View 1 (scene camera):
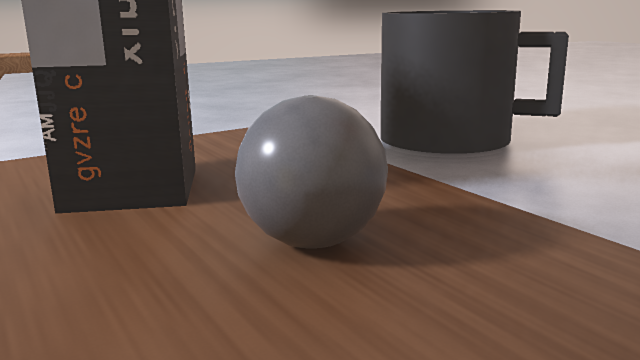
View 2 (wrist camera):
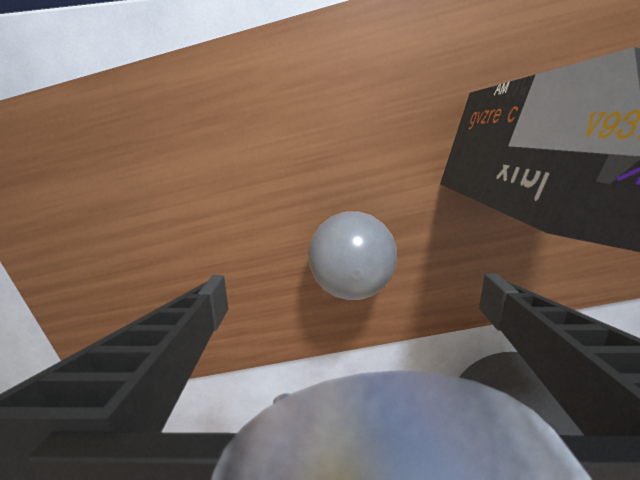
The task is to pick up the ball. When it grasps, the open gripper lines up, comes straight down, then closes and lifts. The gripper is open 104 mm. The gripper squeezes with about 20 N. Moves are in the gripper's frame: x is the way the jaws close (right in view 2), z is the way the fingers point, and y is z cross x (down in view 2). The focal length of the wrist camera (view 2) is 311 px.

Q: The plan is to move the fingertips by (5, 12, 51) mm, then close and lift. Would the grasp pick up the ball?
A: No

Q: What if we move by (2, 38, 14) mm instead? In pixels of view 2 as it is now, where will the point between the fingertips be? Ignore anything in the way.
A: (353, 346)

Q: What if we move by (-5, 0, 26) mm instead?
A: (337, 266)

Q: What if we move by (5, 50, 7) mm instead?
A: (359, 377)

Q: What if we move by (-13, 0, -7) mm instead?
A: (321, 301)
